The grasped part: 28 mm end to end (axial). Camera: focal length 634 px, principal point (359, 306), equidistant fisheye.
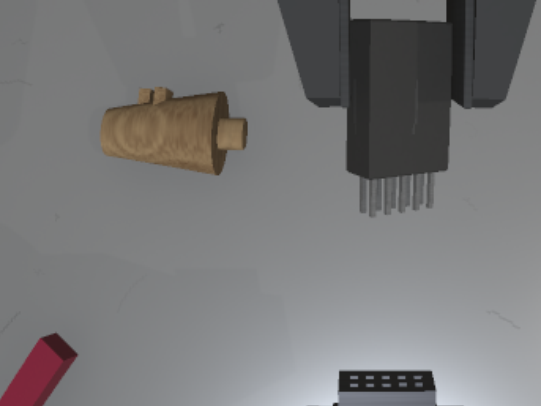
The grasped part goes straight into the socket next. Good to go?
No. Swing the grasped part's rear end 4 degrees away from the camera, pivoting on its leading end. Turn it 31 degrees clockwise, as seen from its rear end. Move the grasped part 1.1 mm left and 3.7 mm towards the camera. Then slide it straight in.
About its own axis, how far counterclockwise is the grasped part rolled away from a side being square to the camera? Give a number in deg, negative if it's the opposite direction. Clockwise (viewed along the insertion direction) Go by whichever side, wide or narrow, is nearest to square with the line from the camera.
+35
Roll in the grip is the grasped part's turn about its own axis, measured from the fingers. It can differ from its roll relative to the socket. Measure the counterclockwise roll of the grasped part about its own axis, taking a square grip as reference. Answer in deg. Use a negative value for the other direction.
+31
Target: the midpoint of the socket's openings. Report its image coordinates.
(386, 380)
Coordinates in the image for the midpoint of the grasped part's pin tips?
(397, 209)
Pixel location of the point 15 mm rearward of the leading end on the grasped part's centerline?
(399, 108)
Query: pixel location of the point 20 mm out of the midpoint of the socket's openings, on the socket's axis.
(388, 256)
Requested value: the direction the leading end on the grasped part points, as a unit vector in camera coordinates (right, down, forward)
[-0.01, 0.91, 0.41]
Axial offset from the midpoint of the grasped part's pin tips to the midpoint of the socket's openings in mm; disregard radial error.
26.2 mm
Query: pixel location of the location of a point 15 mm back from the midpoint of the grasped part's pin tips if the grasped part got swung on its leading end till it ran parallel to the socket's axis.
(398, 108)
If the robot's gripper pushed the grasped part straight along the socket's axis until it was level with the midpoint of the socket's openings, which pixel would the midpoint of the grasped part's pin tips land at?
(393, 370)
